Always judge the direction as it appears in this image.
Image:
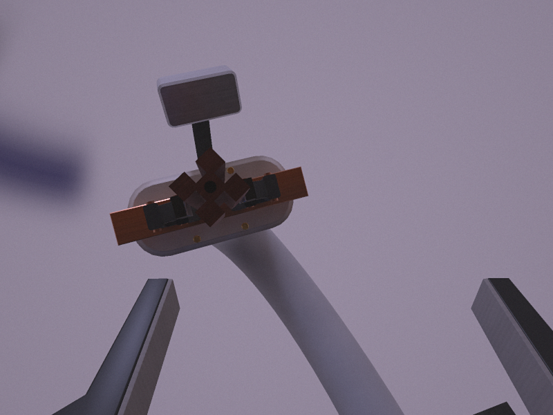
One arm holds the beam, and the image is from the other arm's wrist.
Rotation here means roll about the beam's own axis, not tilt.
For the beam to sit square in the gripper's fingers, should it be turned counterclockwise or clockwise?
clockwise
